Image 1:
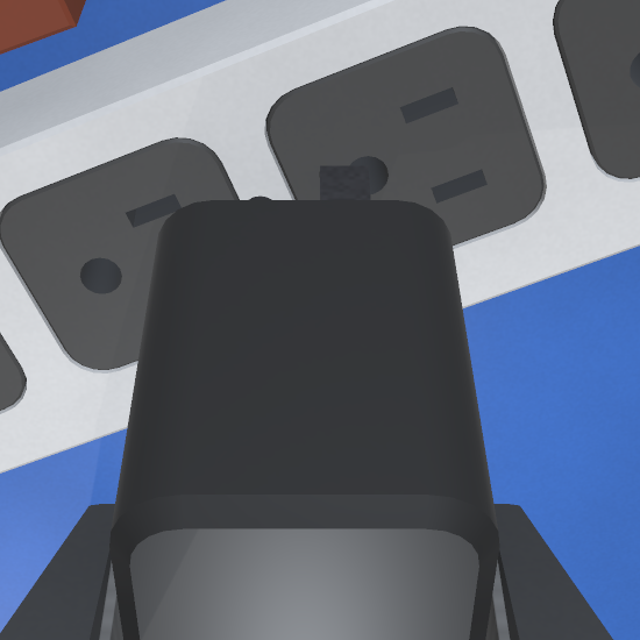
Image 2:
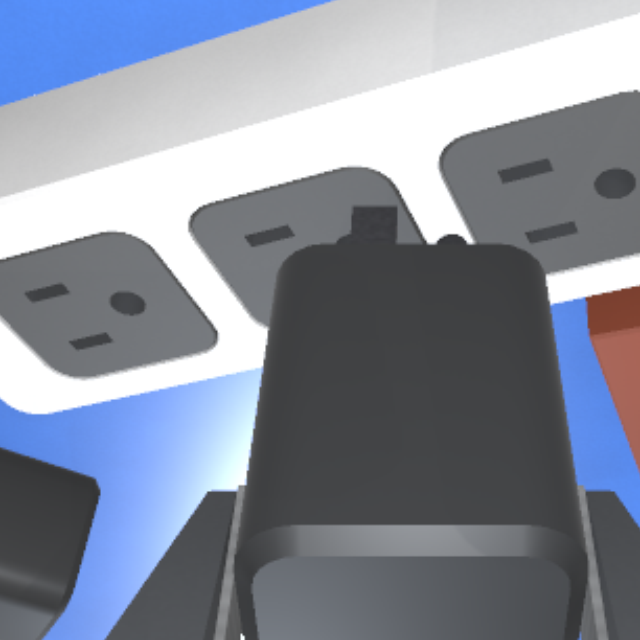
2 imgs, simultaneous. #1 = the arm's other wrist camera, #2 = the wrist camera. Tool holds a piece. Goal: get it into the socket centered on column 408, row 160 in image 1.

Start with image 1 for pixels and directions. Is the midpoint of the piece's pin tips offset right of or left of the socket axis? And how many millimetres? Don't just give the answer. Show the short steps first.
Leading end at [304, 208], socket at [408, 160]
Gap along the axis ≈ 2.4 mm
Pushed straight in, it lands at [303, 200]
Its miss has a component of 110.4 px left
Scale that way ≈ 7.44 px/mm
Offset = 110.4 / 7.44 = 14.8 mm
Answer: 14.8 mm left
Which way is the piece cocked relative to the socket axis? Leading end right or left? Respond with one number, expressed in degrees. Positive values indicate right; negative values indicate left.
4
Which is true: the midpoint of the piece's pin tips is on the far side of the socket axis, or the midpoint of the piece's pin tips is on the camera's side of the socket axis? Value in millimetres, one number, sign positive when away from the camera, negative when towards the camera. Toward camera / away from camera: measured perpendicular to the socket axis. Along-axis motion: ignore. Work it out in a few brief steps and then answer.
Image 1: leading end at [304, 208], socket at [408, 160]
Image 2: leading end at [411, 245], socket at [318, 256]
Let g be the gap along the axis, d the offset away from image 1's camera, and s the offset to the right in image 1
s ≈ -14.8 mm
In image 1 it looks 2.2 mm out along the axis: 0.43 g + 0.9 d + 0.09 s = 2.2
In image 2 it looks -3.5 mm out along the axis: 0.73 g - 0.64 d + 0.24 s = -3.5
Solving: g = 2.5 mm, d = 2.7 mm
Answer: 2.7
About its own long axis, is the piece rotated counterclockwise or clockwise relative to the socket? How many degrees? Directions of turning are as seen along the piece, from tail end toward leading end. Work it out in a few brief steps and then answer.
Across its leading end, its midline runs from [243, 208] to [365, 208]
Matched to the socket, that would run from [248, 226] to [362, 190]
So it's rolled about 21° clockwise
Answer: 21 degrees clockwise
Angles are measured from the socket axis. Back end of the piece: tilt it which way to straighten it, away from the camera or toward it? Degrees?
Toward the camera, 8°
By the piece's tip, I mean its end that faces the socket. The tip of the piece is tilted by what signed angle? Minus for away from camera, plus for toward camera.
+8°
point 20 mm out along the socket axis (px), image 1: [428, 229]
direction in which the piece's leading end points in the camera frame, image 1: [0.00, -0.61, 0.79]
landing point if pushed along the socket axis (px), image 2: [411, 233]
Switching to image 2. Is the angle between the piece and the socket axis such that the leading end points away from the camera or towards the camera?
away
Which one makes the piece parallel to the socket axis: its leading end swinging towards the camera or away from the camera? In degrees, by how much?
9 degrees towards
